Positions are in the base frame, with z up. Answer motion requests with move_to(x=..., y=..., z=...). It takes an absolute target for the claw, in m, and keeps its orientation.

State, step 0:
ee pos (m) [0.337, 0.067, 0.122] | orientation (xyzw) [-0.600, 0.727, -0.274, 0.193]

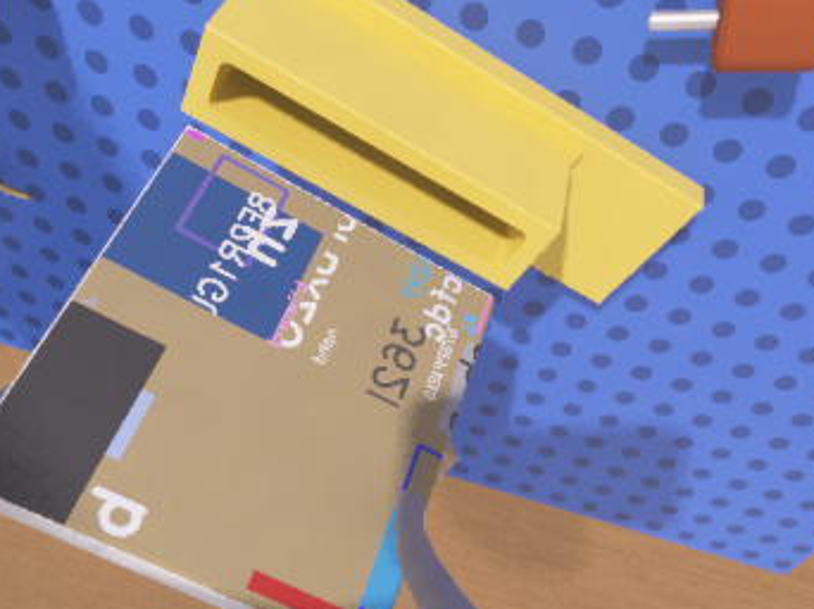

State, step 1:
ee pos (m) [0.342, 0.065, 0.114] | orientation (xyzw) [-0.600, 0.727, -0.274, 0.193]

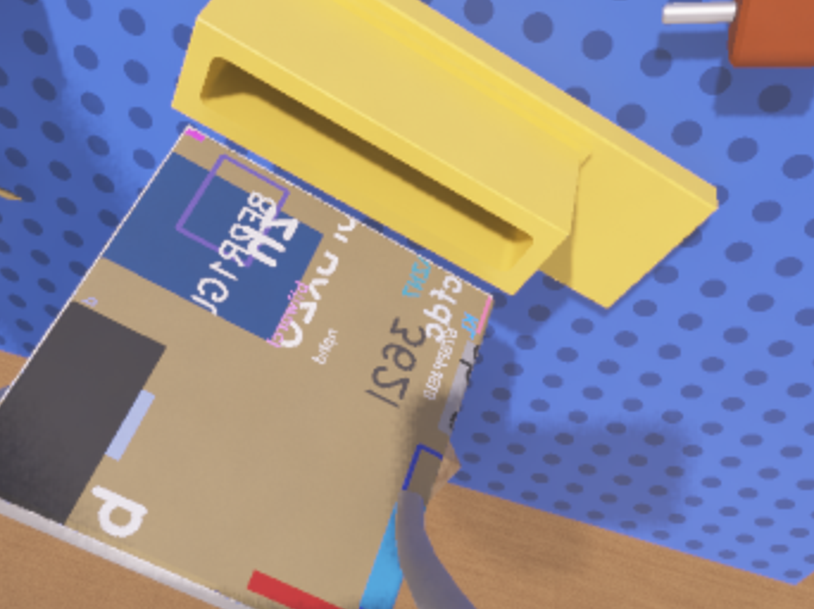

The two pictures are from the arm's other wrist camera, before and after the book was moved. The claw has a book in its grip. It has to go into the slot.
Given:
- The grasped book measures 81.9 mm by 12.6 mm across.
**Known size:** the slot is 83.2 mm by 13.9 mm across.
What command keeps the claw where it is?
move_to(x=0.342, y=0.065, z=0.114)
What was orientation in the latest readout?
[-0.600, 0.727, -0.274, 0.193]
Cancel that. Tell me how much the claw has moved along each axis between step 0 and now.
[0.005, -0.002, -0.008]
